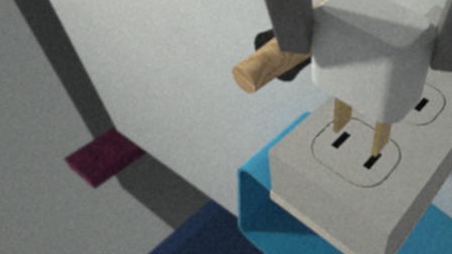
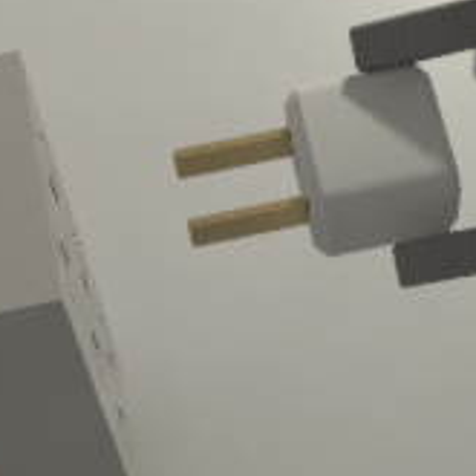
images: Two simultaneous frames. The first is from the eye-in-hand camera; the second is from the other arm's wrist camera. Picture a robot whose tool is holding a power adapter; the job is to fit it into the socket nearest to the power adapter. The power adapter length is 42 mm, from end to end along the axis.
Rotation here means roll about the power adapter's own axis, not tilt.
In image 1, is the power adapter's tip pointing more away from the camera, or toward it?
Away
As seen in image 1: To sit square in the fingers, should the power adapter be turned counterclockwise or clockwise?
Counterclockwise
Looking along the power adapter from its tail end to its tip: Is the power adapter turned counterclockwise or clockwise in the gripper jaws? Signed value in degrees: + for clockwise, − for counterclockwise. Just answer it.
30
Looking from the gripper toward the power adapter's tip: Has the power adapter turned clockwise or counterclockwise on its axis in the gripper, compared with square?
Clockwise
